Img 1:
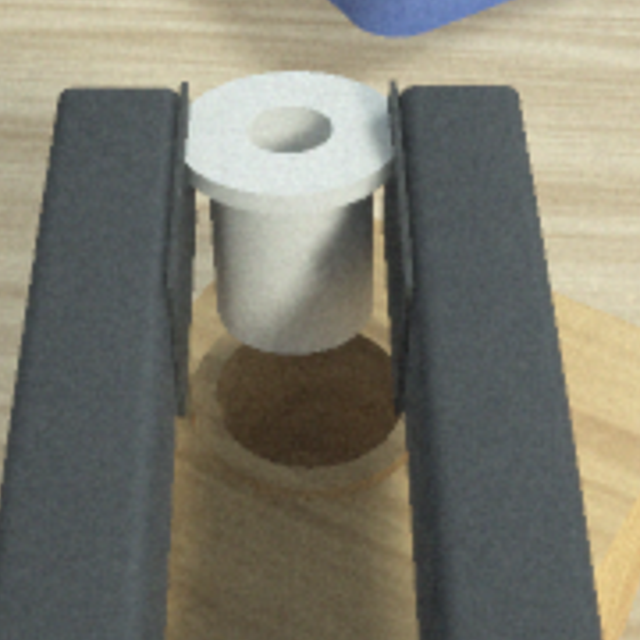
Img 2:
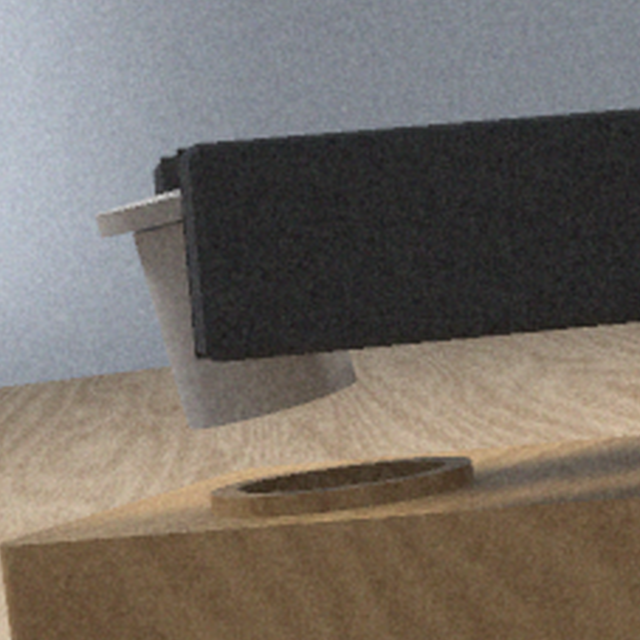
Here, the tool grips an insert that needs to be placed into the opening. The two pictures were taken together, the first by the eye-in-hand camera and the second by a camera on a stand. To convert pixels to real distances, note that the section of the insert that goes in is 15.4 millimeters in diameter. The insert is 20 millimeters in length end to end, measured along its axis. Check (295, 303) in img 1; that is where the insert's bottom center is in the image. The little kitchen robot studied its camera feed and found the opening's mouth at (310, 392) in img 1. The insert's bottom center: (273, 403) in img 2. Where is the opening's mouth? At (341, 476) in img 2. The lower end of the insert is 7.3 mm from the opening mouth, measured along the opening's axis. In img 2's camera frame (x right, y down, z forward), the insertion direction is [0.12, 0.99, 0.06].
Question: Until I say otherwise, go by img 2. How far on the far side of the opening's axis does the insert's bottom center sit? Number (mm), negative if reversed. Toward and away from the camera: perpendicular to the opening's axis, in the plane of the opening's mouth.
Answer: -2.0
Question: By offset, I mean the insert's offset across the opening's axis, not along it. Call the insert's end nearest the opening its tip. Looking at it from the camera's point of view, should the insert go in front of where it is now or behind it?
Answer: behind
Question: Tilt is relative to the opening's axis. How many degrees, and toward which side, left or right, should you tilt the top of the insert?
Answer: 9 degrees, right
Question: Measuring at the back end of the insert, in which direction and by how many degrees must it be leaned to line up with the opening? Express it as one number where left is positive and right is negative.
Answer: -9°
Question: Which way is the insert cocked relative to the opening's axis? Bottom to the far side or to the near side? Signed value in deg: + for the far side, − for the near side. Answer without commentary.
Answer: 2
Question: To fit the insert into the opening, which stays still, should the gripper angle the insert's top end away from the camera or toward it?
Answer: Angle the top end 2 degrees away from the camera.
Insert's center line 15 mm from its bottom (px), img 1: (290, 176)
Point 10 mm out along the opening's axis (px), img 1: (310, 326)
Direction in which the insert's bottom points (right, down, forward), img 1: [0.03, 0.87, 0.49]
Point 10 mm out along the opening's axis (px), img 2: (327, 365)
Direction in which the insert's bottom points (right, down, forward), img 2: [0.26, 0.96, 0.11]
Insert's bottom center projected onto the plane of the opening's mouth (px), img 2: (283, 485)
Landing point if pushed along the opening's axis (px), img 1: (295, 351)
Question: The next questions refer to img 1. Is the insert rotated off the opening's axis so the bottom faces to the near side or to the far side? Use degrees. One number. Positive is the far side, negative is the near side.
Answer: -9
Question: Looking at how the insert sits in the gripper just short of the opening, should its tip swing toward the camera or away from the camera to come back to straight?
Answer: Its tip should swing 9° away from the camera.
